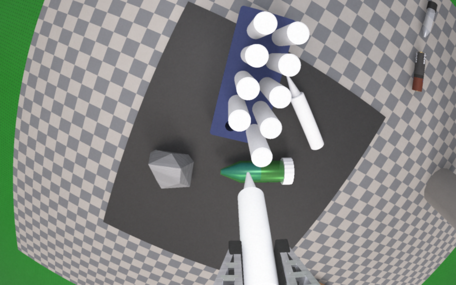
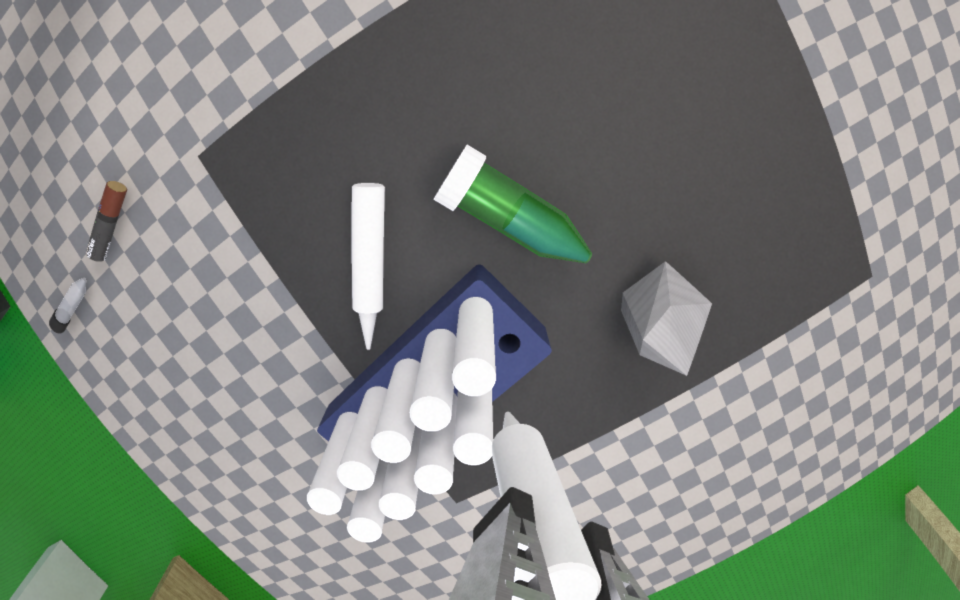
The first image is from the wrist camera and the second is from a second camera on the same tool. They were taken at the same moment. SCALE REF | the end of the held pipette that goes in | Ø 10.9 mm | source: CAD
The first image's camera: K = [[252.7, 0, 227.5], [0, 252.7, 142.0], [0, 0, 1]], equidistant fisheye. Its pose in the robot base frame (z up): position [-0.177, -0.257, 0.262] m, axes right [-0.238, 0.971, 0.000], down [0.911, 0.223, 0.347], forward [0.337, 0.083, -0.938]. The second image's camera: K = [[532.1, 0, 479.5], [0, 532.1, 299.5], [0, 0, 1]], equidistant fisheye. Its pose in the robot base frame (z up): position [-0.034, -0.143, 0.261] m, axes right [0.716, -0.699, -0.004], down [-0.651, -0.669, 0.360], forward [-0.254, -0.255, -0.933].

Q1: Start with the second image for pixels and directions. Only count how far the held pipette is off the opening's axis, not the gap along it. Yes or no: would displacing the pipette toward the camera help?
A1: No

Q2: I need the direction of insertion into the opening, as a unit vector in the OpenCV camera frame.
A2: [0.00, -0.36, 0.93]

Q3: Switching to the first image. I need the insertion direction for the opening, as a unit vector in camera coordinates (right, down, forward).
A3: [0.00, -0.35, 0.94]

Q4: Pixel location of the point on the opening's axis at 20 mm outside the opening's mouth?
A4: [230, 132]

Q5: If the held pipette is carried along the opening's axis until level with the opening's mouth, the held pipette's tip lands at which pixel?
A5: [241, 134]

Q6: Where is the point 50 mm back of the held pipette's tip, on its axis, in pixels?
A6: [254, 226]

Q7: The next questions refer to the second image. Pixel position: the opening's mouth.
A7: [509, 343]

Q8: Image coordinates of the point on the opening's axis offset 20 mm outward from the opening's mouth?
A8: [511, 361]

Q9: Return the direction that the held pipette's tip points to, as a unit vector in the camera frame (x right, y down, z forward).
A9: [-0.08, -0.22, 0.97]

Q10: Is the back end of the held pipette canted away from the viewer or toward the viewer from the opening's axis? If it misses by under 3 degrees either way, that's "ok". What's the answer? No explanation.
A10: Toward

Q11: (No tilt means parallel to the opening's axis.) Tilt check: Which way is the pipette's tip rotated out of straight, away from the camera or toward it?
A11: The tip is rotated 8.0° away from the camera.

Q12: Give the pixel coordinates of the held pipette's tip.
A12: [507, 414]

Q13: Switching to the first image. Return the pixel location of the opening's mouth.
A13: [230, 125]

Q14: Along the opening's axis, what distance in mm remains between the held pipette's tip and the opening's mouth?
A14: 86.6 mm

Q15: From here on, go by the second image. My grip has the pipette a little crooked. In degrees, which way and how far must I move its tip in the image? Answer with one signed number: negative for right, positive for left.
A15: -5.6°

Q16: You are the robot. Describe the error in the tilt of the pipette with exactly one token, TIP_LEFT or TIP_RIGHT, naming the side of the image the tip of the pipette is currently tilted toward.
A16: TIP_LEFT

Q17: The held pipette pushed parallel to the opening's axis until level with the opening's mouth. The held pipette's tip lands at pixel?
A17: [500, 318]

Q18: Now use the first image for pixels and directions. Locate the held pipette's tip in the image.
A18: [248, 173]

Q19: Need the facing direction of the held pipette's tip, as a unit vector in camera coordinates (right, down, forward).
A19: [-0.01, -0.50, 0.87]
